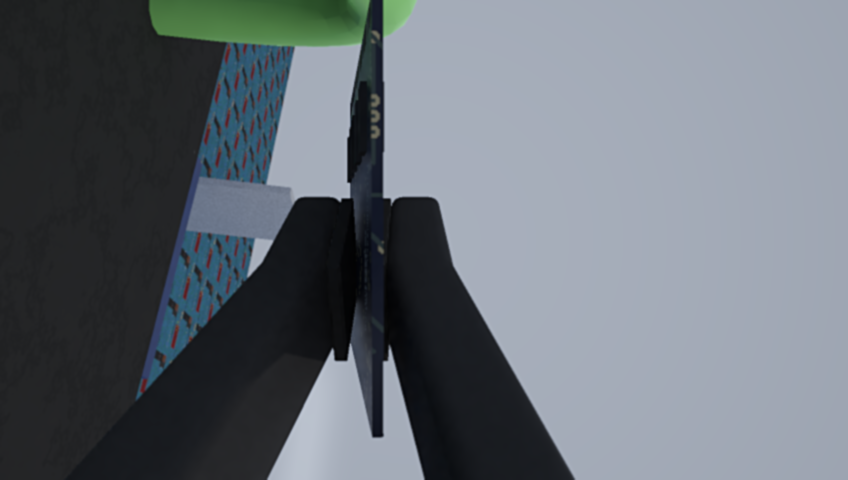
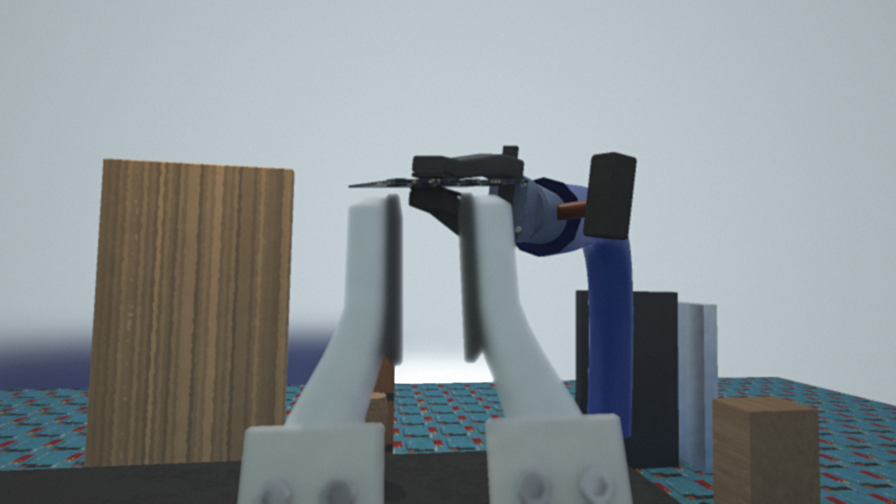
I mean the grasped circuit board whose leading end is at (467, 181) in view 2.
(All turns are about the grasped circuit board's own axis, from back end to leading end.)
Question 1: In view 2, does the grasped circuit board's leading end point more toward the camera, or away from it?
toward

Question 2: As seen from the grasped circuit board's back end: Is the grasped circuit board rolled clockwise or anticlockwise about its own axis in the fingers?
clockwise
